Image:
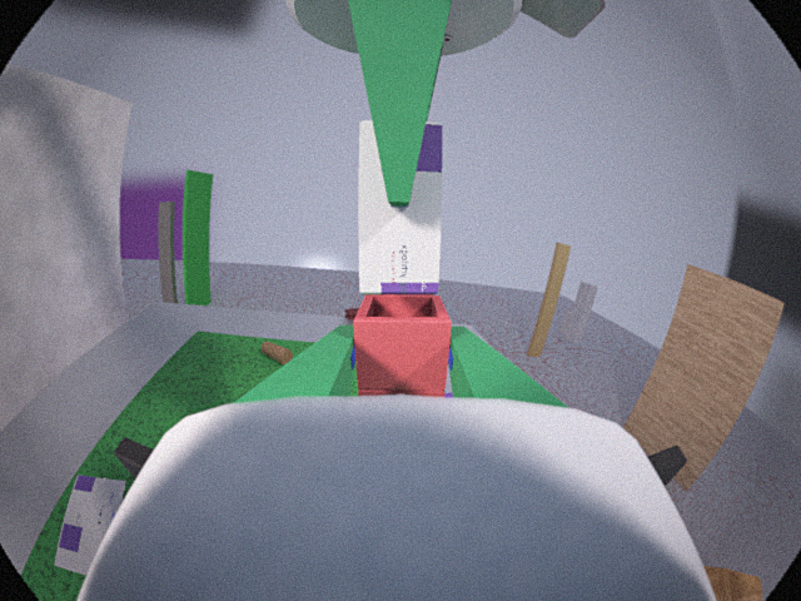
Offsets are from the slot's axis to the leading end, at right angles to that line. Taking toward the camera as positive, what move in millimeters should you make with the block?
-7.0 mm
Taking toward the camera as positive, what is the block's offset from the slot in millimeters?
7.0 mm
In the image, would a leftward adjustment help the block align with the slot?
No
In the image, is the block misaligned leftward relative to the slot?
Yes
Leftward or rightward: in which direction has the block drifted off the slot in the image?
Leftward
